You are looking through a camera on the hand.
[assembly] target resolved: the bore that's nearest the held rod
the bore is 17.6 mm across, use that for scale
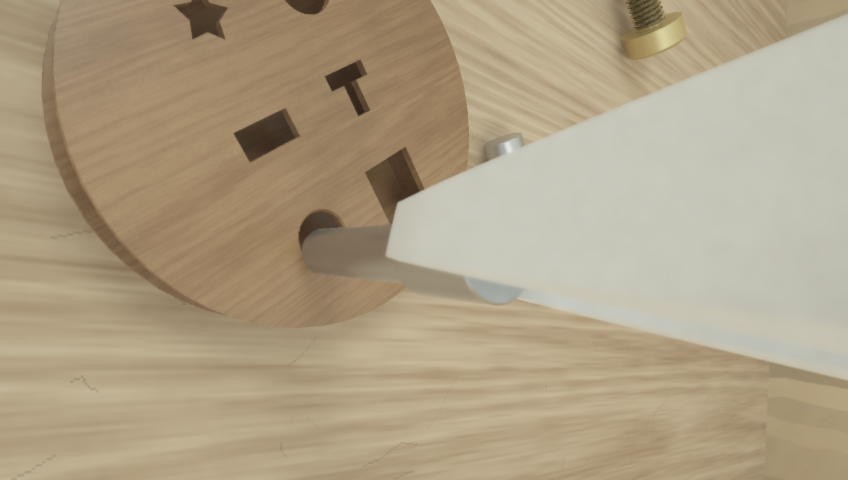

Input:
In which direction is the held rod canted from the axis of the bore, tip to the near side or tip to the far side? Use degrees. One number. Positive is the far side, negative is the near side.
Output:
6

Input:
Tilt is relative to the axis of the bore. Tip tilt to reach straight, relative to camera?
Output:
6° toward the camera.

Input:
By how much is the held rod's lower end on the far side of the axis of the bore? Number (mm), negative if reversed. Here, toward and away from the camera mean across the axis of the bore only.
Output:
-2

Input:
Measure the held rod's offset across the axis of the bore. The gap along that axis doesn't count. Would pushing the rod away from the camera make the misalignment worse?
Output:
No

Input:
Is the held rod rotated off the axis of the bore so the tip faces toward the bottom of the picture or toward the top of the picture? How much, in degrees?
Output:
0 deg
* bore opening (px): [323, 236]
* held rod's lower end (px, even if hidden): [321, 251]
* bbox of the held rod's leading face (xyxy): [305, 234, 337, 268]
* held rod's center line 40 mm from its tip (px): [381, 252]
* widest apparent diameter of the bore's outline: 52 px
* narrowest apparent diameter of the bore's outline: 45 px
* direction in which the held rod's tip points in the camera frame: [-0.57, 0.00, 0.82]
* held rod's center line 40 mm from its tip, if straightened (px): [393, 253]
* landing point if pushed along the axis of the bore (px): [318, 251]
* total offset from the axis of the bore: 5 mm
